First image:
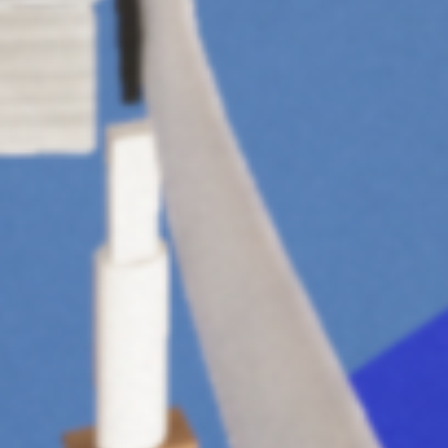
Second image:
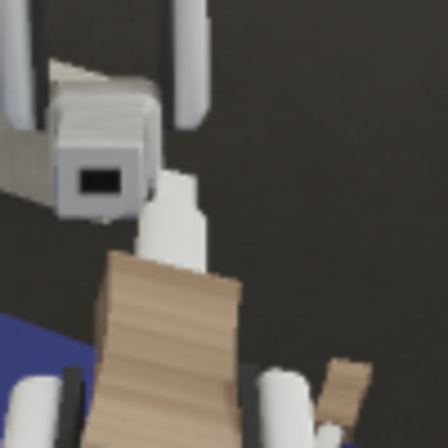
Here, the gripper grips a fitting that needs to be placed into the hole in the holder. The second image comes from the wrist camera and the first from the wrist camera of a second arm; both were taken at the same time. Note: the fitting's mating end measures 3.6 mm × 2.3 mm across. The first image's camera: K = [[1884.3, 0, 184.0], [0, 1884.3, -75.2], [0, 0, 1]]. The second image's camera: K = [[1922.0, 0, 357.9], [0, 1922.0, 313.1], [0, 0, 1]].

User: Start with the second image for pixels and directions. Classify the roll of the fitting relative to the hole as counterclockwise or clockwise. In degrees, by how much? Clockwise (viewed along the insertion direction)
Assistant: Can't tell exactly from this view: probably between 40° clockwise and 9° clockwise. I'd look again from closer, or from another side.

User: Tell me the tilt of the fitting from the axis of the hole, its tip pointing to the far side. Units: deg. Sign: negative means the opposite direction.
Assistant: 0

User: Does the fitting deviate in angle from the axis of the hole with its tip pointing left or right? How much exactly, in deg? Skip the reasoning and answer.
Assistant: right, 1°

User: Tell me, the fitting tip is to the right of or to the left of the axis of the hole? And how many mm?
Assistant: right, 7.5 mm

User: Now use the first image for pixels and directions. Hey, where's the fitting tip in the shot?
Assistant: (132, 129)

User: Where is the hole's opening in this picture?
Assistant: (38, 127)

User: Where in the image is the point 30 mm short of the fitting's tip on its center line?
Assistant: (130, 411)

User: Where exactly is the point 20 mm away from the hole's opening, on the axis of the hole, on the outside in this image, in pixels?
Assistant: (44, 323)

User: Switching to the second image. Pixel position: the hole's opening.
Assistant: (99, 181)

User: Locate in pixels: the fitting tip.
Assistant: (175, 183)

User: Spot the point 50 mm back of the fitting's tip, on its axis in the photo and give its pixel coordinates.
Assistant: (164, 367)

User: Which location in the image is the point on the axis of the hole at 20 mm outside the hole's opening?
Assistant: (89, 241)

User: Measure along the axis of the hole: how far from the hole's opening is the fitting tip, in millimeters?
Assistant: 0.6 mm

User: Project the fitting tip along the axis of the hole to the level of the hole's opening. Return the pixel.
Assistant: (175, 181)

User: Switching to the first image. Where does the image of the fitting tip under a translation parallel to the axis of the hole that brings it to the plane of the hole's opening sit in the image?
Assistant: (132, 124)

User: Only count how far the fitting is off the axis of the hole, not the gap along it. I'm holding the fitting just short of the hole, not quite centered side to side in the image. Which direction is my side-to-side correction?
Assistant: Leftward.

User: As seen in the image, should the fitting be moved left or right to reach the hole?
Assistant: Left
